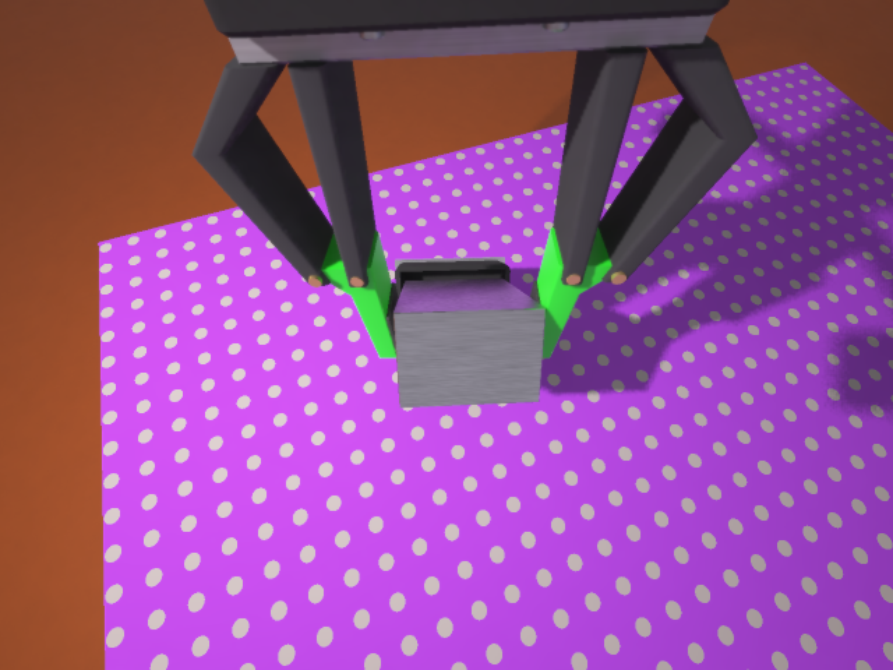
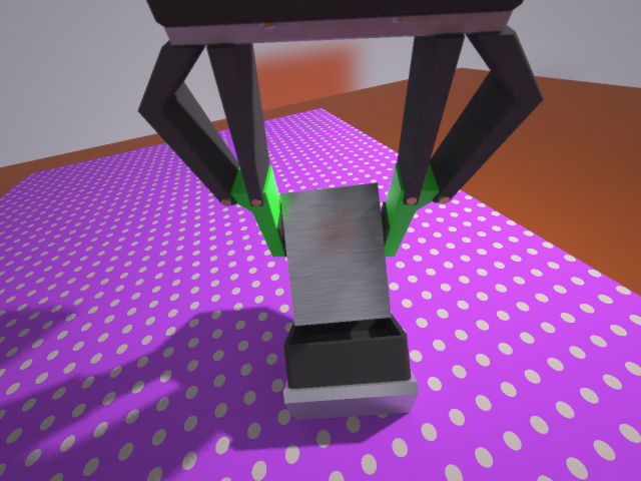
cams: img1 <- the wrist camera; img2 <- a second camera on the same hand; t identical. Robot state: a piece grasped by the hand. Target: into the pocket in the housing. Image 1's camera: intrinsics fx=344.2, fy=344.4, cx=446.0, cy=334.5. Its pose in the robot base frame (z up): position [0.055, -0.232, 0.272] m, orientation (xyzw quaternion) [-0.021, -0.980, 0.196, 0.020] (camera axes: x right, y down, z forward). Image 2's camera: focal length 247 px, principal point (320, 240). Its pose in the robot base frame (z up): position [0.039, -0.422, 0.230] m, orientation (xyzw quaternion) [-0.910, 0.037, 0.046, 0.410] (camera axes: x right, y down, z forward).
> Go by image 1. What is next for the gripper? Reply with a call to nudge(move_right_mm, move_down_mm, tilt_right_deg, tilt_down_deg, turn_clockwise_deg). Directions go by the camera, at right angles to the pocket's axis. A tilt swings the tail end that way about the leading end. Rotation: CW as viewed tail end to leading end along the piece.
nudge(0.0, -0.4, 0, 0, 0)
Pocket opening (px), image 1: (453, 308)
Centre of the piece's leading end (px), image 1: (454, 311)
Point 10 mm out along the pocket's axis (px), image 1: (454, 311)
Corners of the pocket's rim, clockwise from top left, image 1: (399, 271), (505, 269), (503, 341), (404, 345)
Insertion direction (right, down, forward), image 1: [-0.06, -0.30, 0.95]
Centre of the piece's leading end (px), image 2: (341, 311)
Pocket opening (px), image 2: (342, 324)
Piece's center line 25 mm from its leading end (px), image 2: (337, 275)
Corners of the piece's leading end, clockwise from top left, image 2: (302, 306), (378, 299), (391, 317), (294, 326)
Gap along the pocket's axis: 0.0090 m
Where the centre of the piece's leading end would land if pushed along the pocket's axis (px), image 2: (342, 324)
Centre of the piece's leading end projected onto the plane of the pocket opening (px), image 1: (453, 308)
